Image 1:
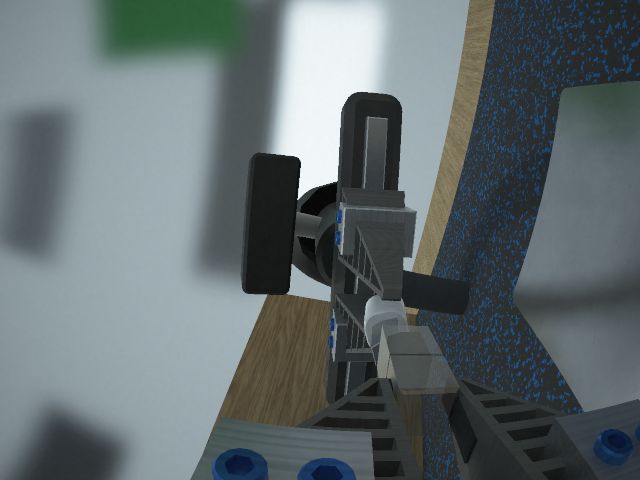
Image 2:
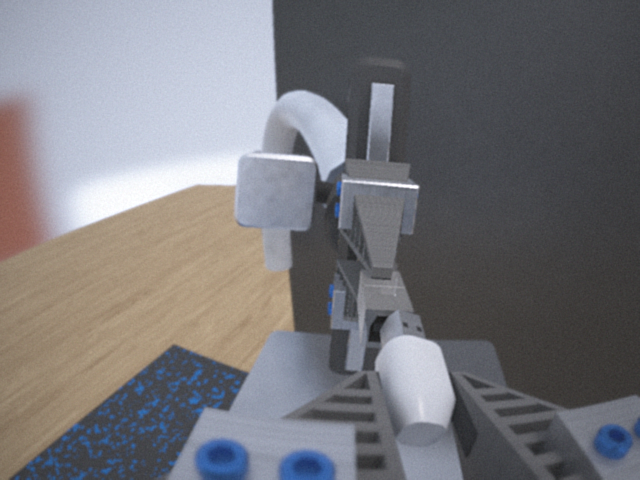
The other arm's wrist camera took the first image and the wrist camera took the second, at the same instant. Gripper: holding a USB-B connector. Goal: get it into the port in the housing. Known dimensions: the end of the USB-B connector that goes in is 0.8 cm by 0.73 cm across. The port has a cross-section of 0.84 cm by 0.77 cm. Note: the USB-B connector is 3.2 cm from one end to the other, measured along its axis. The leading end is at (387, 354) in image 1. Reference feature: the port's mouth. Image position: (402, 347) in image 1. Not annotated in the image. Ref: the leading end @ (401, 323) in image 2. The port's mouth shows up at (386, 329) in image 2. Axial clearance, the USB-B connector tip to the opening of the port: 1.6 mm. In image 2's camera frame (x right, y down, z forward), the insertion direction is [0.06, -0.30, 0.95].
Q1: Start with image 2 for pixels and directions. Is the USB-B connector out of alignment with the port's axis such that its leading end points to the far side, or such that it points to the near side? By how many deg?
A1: 6 degrees to the near side
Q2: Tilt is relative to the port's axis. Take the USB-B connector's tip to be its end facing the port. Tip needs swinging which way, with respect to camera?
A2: Away from the camera.
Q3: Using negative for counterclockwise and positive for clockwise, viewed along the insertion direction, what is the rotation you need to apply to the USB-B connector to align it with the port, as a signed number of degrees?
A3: -17°
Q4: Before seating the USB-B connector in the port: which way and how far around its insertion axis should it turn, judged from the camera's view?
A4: counterclockwise 17°
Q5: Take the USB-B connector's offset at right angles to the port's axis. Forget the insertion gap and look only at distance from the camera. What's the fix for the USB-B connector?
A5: Move it away from the camera.
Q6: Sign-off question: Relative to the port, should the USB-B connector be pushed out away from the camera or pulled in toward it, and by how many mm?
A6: Out away from the camera, 2 mm
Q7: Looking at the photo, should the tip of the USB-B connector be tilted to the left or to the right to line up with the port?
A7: To the left.
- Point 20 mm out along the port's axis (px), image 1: (390, 313)
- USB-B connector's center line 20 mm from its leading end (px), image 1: (386, 320)
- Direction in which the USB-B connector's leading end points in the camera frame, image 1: [-0.16, 0.20, -0.97]
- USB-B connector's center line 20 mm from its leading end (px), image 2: (413, 385)
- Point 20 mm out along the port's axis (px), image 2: (396, 383)
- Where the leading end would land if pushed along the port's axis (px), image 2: (400, 320)
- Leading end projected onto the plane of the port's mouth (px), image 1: (388, 357)
